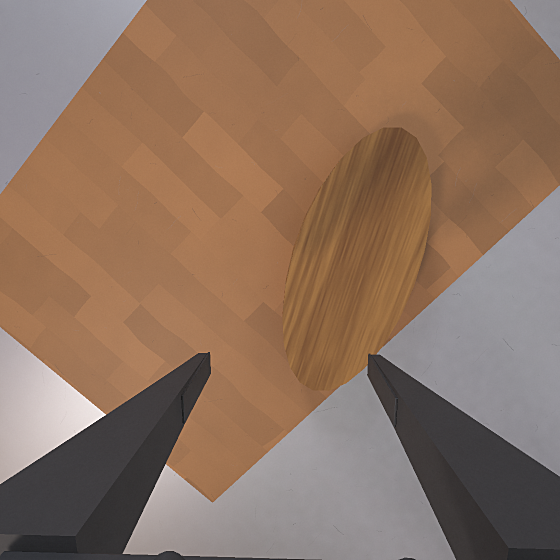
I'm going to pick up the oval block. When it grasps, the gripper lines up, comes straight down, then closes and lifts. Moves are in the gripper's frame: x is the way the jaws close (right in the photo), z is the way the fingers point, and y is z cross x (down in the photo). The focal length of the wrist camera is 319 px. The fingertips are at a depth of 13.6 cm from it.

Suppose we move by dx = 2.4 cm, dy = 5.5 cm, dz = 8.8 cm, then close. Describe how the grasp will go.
A finger catches its edge, and pushes it aside.

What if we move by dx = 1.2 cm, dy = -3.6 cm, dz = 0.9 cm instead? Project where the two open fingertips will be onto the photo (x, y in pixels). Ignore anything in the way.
(239, 278) and (395, 278)

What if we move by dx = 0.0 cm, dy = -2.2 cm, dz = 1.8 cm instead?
(218, 303) and (360, 303)

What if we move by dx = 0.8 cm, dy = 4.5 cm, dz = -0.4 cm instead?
(231, 462) and (383, 465)

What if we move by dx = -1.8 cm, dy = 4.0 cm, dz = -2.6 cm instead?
(148, 493) and (329, 497)
